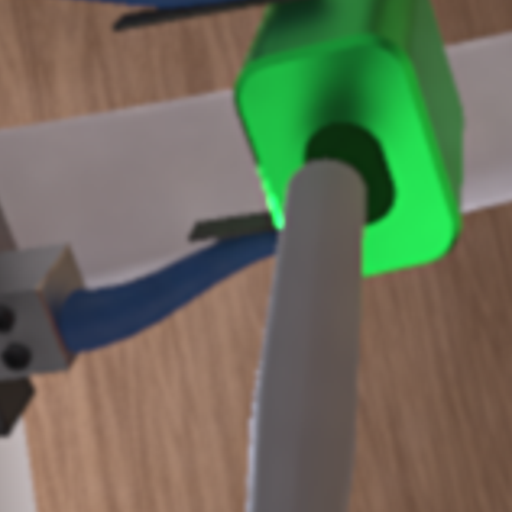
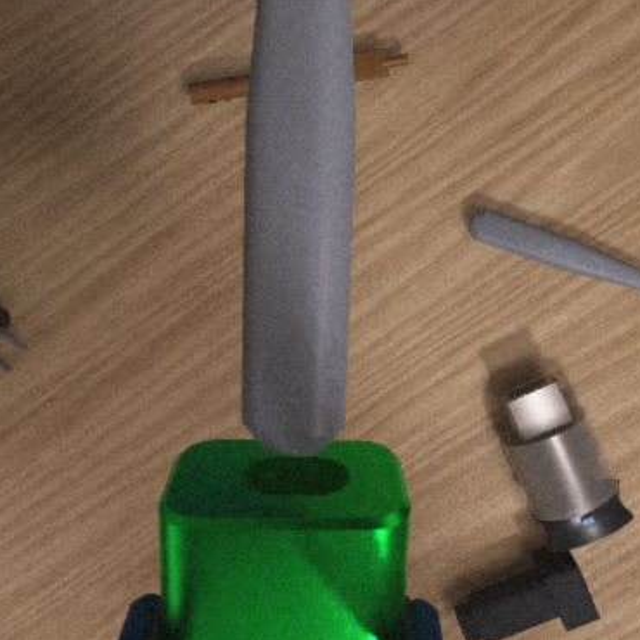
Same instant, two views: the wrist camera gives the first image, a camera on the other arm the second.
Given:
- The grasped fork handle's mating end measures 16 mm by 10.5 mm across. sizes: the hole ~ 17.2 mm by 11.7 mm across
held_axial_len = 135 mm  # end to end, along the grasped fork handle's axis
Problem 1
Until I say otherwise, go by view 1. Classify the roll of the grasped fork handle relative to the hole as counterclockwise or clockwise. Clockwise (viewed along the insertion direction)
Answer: clockwise
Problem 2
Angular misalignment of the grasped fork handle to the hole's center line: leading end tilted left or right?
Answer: left
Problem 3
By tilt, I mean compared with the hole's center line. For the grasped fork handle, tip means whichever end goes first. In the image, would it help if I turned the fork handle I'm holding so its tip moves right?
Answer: Yes
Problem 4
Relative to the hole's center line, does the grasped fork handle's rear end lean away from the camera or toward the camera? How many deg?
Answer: toward, 1°
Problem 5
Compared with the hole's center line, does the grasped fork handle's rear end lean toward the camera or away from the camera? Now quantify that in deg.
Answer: toward, 1°
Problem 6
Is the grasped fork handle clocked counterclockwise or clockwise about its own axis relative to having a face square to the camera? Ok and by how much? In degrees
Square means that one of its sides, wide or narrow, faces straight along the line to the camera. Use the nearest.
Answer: counterclockwise, 3°
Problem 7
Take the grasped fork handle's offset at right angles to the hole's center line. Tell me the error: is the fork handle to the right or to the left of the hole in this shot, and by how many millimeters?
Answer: To the left, 3 millimeters
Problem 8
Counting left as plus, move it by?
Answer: -3 mm
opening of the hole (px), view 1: [350, 175]
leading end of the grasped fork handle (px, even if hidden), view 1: [326, 198]
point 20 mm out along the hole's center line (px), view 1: [335, 252]
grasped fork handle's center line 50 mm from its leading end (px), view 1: [303, 442]
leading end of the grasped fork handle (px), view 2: [292, 446]
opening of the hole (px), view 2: [296, 475]
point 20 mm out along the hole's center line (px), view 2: [298, 355]
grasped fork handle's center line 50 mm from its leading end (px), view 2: [300, 111]
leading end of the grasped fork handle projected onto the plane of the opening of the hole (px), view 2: [291, 483]
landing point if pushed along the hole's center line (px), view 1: [331, 175]
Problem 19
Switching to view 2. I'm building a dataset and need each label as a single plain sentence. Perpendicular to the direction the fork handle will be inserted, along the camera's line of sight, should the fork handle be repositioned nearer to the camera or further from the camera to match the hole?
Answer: It should be repositioned further from the camera.
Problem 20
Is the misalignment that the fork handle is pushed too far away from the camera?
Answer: No
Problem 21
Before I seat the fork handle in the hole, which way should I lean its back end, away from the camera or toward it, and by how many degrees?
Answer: Toward the camera, by 4 degrees.
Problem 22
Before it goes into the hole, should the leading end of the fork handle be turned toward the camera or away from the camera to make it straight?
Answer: away
